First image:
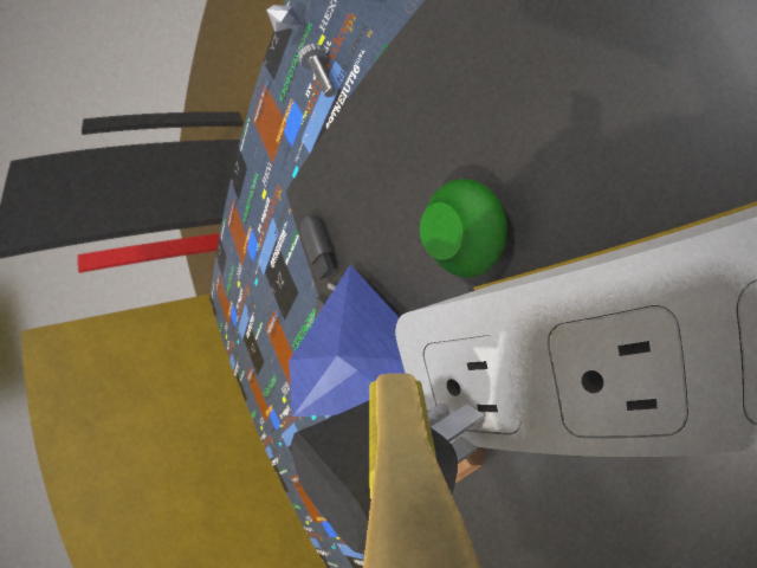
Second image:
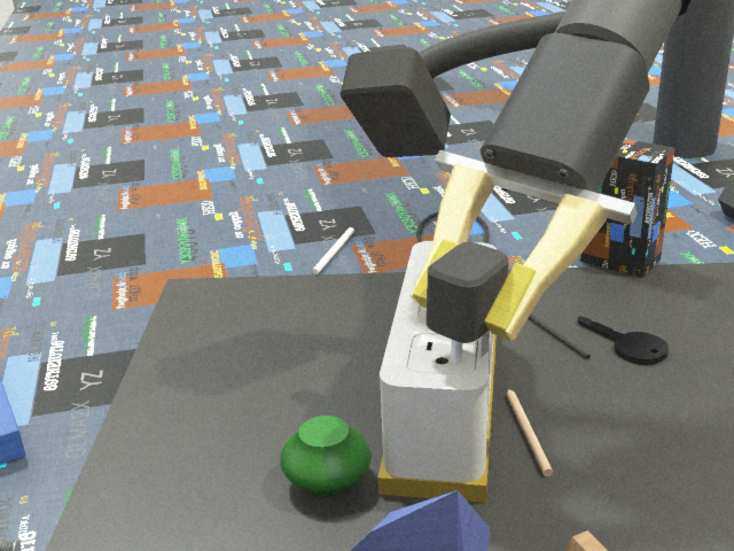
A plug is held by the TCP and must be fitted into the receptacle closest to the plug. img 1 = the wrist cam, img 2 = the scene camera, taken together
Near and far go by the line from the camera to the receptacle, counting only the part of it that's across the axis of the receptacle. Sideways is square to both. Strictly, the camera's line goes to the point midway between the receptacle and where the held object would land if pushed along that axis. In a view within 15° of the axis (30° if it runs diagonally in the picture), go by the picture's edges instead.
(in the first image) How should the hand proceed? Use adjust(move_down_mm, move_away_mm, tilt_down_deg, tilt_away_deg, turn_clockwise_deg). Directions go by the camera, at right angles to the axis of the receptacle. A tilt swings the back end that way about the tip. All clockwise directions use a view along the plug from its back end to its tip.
adjust(-6.4, -7.7, -1, -3, -28)
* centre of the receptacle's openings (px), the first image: (468, 387)
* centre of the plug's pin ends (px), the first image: (459, 418)
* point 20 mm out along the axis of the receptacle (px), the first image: (418, 416)
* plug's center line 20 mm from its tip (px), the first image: (407, 451)
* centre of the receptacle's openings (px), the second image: (443, 353)
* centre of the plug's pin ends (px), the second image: (463, 355)
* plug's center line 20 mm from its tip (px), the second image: (465, 315)
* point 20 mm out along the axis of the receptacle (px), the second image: (443, 312)
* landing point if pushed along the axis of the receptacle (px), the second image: (463, 359)
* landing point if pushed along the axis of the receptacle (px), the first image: (464, 415)
